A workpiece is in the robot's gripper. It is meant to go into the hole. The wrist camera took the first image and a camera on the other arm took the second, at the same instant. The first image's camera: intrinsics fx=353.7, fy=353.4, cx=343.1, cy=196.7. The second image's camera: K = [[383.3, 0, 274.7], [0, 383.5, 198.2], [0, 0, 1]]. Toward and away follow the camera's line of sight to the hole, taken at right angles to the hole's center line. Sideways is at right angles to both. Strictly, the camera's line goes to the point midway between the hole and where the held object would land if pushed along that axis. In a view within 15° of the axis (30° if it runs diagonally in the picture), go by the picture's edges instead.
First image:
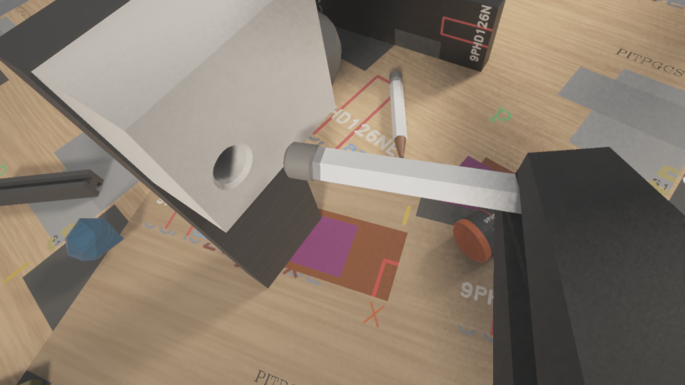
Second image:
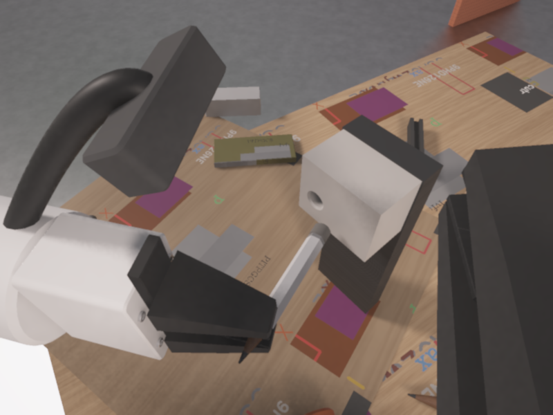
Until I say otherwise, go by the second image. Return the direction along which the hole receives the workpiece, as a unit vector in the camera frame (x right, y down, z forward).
[0.75, -0.51, 0.42]

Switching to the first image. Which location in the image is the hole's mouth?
[233, 166]

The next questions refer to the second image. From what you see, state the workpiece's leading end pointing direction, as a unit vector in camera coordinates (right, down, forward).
[0.50, -0.65, 0.57]

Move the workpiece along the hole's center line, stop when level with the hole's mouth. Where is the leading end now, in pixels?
[329, 223]

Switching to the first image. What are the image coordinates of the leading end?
[290, 159]

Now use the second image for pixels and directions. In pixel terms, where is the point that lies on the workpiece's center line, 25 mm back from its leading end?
[303, 259]

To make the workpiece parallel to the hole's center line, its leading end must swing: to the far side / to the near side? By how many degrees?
10° to the near side

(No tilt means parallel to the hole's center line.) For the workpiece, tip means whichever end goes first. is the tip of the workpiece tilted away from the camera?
yes

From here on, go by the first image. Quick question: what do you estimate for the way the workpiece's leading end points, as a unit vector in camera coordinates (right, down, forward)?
[-0.95, -0.17, 0.26]

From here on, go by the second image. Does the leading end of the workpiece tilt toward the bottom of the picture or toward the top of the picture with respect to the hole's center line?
up

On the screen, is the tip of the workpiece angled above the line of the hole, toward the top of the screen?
Yes

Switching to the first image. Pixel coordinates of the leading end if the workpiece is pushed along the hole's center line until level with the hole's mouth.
[276, 151]

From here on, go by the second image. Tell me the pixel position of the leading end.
[323, 228]

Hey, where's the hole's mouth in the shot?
[315, 200]

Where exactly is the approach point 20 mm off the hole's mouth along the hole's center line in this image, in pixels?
[290, 218]

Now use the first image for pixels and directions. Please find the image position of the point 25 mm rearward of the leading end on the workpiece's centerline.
[374, 172]

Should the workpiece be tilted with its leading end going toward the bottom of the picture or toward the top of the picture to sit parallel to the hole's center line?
up

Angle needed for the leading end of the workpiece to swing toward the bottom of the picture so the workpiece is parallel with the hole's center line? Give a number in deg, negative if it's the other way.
-18
